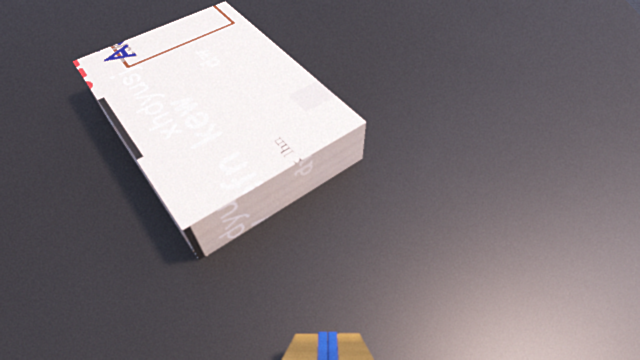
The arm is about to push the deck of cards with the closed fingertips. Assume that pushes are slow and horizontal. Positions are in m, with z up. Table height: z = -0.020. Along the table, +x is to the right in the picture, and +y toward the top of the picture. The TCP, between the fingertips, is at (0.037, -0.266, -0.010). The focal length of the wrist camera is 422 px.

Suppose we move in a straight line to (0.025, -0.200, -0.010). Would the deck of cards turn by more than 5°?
Yes.
